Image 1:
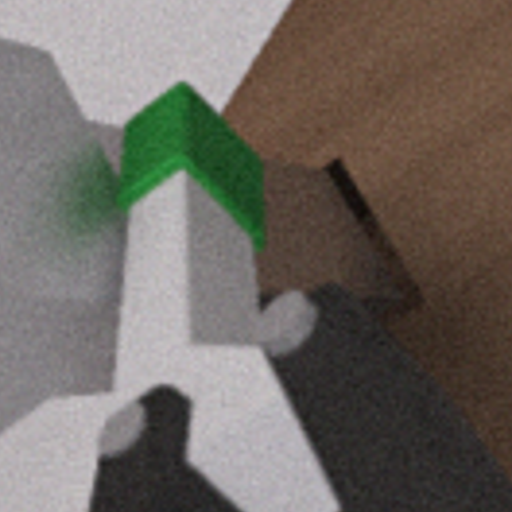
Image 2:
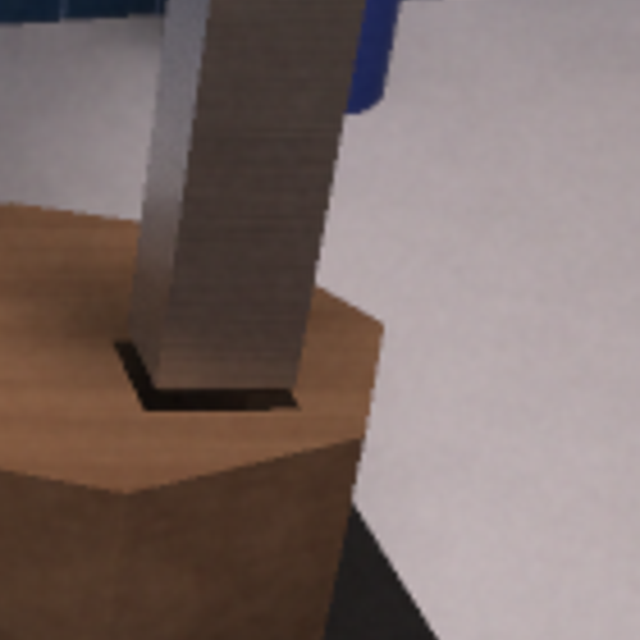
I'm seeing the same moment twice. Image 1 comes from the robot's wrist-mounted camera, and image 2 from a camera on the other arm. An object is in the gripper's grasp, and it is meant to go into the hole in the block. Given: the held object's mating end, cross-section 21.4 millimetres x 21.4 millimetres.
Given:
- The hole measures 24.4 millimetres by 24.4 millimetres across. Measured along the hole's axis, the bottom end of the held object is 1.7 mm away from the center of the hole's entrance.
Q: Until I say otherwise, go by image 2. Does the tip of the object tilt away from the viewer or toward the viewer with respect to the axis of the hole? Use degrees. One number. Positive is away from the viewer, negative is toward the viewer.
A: 0
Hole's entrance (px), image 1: [315, 273]
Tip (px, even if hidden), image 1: [308, 274]
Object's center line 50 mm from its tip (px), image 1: [143, 263]
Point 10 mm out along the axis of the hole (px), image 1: [287, 271]
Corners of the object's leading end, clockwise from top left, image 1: [226, 254], [326, 182], [395, 295], [289, 367]
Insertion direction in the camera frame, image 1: [0.43, 0.18, 0.88]
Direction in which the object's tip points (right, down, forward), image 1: [0.43, 0.18, 0.88]
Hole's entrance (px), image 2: [203, 374]
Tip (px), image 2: [207, 364]
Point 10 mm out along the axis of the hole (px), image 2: [212, 316]
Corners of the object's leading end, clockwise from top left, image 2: [134, 338], [250, 338], [284, 392], [161, 392]
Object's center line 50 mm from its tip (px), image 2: [255, 48]
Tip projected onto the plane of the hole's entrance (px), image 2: [205, 374]
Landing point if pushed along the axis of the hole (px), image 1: [312, 274]
